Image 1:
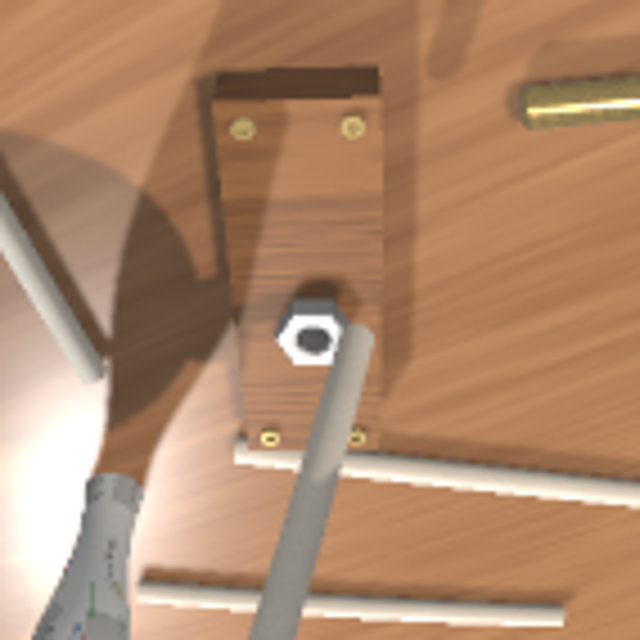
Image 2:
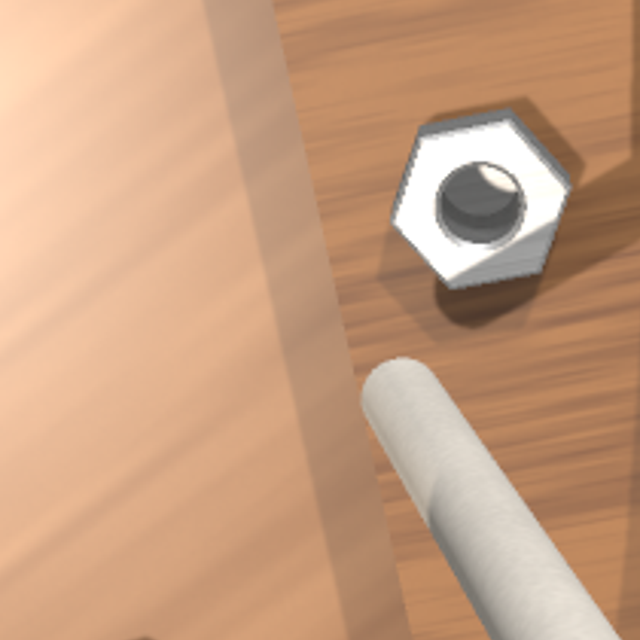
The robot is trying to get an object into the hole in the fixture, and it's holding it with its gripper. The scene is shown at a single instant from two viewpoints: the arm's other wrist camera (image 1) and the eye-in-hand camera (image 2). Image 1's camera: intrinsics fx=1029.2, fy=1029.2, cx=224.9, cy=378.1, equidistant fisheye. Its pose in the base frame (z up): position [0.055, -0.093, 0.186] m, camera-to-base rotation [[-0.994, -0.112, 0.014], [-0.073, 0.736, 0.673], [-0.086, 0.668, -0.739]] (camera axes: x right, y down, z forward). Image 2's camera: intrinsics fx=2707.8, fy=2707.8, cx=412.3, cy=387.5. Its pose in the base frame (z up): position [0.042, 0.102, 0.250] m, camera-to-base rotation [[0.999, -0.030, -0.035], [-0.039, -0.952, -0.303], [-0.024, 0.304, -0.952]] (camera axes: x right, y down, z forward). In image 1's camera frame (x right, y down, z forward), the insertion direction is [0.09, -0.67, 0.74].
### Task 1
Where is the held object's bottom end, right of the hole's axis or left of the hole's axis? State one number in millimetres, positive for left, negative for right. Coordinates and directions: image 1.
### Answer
-8.8
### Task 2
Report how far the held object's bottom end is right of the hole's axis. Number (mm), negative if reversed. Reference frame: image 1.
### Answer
8.8
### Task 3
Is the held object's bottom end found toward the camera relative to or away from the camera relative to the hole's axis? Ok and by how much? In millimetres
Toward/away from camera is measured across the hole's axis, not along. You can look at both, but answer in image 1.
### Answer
Toward, 12.0 mm
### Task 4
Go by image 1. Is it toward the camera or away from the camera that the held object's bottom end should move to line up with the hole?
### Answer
Away
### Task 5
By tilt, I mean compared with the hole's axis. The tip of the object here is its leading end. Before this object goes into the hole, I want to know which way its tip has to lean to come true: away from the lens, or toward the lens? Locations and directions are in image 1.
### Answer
Away from the lens
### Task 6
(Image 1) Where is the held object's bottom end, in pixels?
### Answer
(356, 337)
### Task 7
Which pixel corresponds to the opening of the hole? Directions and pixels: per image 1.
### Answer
(313, 340)
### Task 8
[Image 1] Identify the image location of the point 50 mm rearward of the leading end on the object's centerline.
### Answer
(300, 541)
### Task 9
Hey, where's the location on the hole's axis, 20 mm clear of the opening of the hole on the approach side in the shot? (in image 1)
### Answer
(311, 406)
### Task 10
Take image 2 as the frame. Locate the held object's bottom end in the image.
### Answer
(401, 397)
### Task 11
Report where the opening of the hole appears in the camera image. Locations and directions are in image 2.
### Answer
(480, 206)
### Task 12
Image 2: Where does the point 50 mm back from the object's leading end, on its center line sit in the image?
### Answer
(514, 576)
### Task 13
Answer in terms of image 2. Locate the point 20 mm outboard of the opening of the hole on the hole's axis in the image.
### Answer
(480, 266)
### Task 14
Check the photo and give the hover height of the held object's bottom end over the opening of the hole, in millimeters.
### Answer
13.1 mm
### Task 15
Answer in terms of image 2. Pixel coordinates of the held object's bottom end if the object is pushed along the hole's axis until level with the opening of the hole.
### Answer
(405, 352)
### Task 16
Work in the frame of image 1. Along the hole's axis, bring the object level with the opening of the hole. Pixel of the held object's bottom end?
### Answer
(356, 296)
